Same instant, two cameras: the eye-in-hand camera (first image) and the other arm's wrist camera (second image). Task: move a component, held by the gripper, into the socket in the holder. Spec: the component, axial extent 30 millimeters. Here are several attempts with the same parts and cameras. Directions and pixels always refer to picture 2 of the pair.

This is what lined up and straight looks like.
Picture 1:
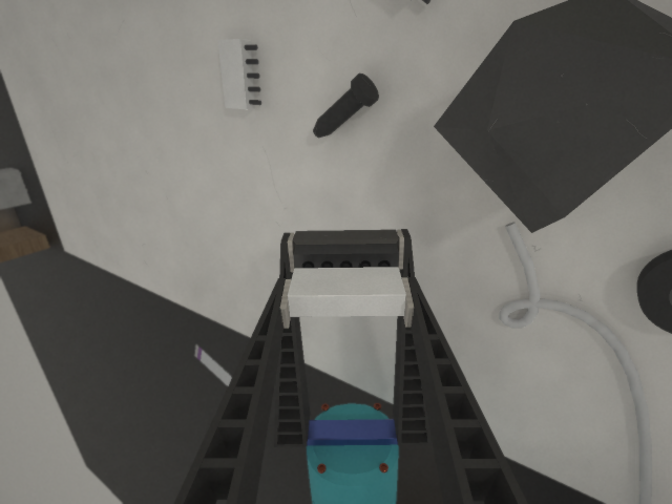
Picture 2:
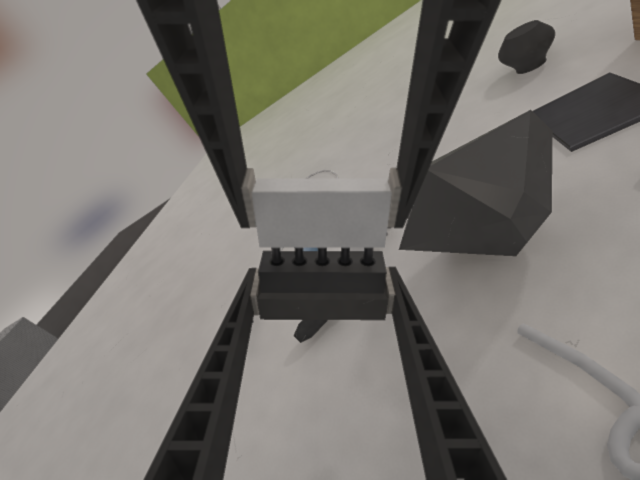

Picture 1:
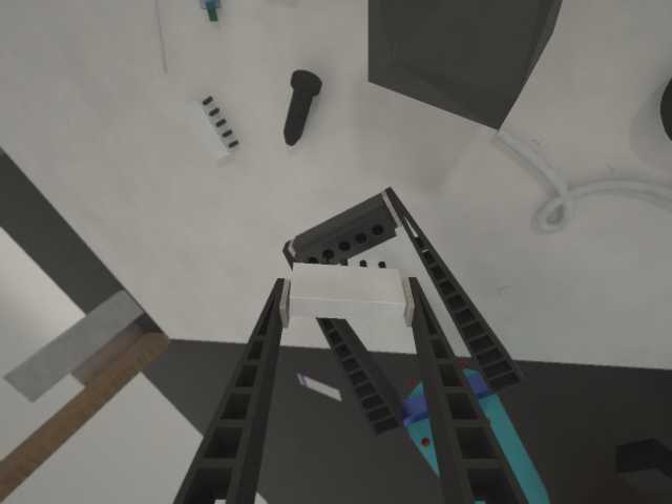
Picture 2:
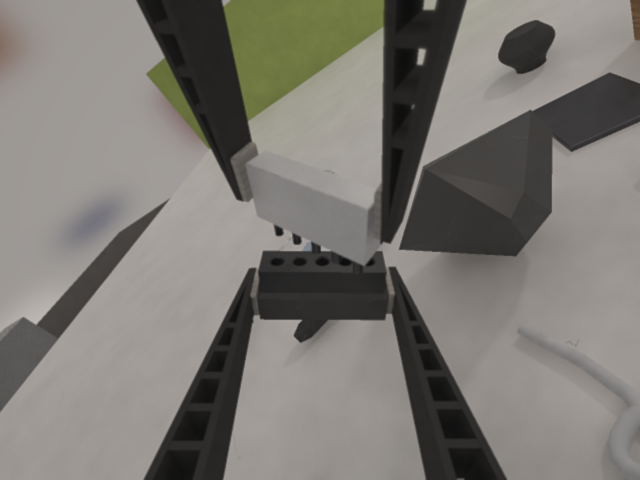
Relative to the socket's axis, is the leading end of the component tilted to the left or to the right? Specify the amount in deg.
2° right

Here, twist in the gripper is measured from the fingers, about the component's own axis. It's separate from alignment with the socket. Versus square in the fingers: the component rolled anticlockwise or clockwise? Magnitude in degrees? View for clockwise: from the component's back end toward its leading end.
7° clockwise

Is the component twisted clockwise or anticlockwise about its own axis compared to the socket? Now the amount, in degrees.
34° clockwise

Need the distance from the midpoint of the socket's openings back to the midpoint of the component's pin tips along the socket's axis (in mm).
6.9
